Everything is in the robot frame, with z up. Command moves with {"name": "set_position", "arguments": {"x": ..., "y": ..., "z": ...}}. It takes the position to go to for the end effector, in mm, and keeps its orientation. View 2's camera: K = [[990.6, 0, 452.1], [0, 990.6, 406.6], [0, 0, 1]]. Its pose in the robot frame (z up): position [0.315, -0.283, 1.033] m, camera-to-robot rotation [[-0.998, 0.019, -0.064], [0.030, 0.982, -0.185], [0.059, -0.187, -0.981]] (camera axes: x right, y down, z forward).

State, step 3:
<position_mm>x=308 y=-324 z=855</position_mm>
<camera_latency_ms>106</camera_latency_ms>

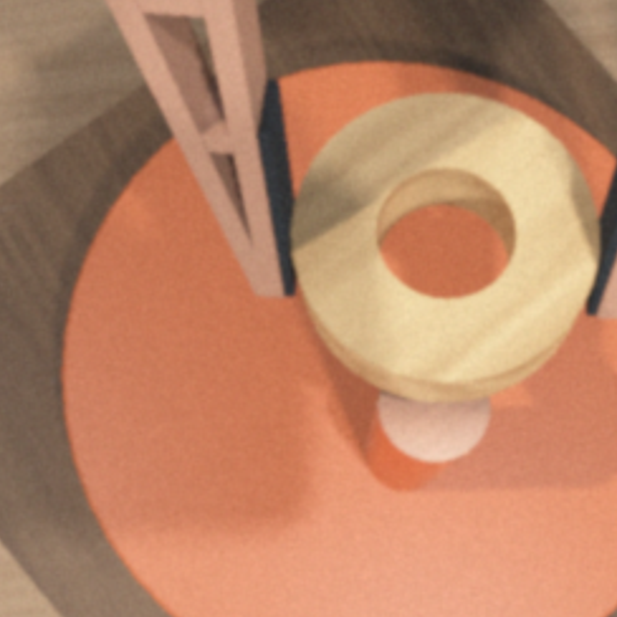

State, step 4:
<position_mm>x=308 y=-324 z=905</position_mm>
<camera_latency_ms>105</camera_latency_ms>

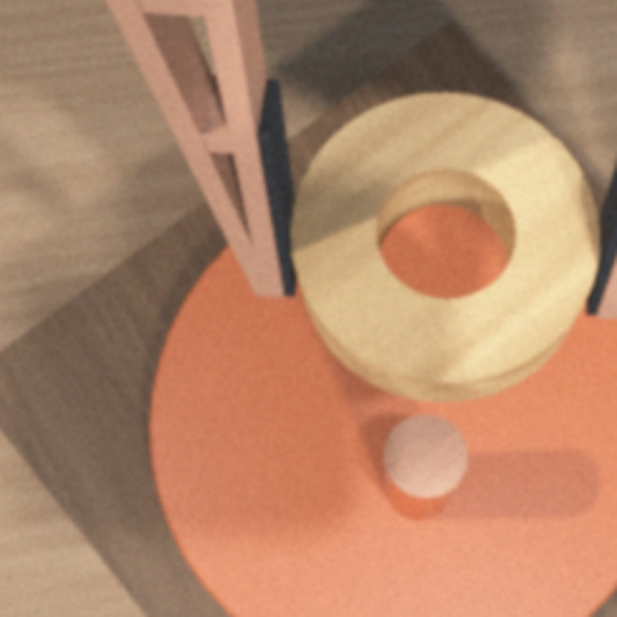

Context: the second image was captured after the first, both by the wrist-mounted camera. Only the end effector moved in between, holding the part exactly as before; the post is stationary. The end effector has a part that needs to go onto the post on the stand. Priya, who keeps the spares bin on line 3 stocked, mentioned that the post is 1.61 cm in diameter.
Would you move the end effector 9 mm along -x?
{"name": "set_position", "arguments": {"x": 299, "y": -324, "z": 905}}
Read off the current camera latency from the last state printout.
105 ms
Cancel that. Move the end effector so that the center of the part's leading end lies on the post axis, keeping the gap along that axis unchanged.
{"name": "set_position", "arguments": {"x": 309, "y": -306, "z": 905}}
